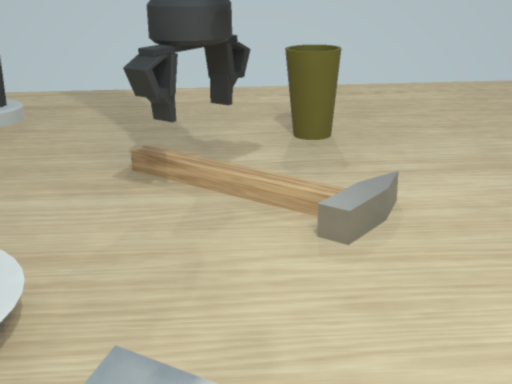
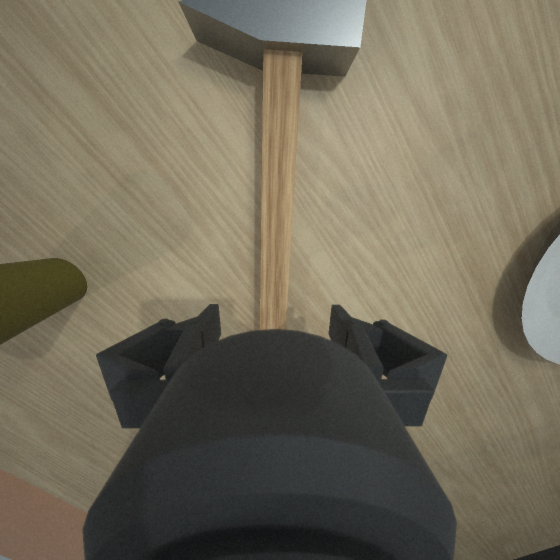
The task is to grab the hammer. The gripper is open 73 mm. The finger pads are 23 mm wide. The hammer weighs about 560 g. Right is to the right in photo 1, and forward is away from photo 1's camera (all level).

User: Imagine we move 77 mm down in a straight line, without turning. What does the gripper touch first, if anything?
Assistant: The table
